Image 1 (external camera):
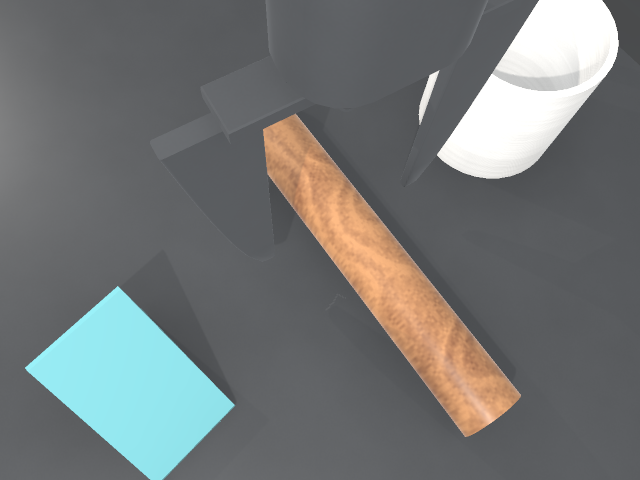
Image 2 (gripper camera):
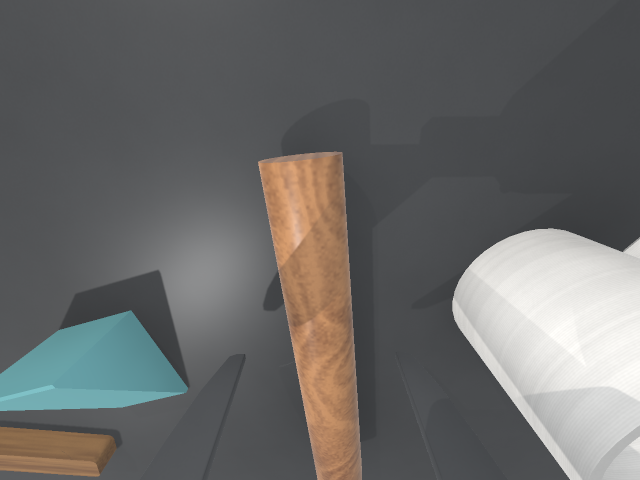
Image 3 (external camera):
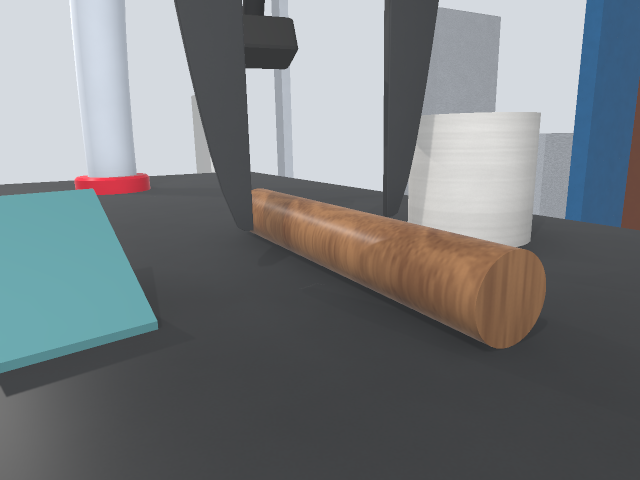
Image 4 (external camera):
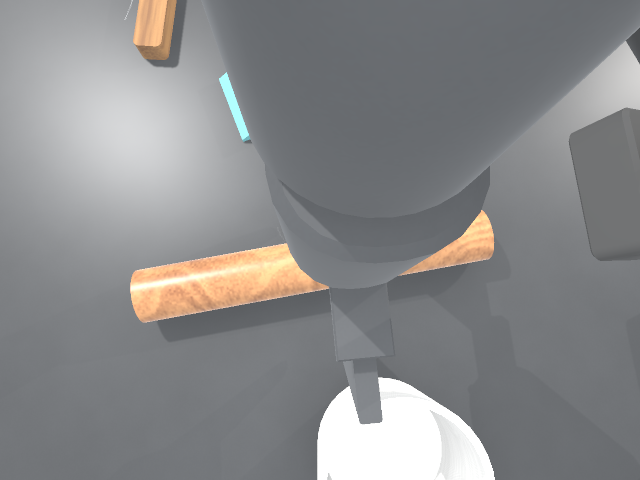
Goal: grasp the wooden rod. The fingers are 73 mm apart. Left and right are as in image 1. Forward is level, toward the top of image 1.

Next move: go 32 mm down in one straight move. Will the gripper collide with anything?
Yes.
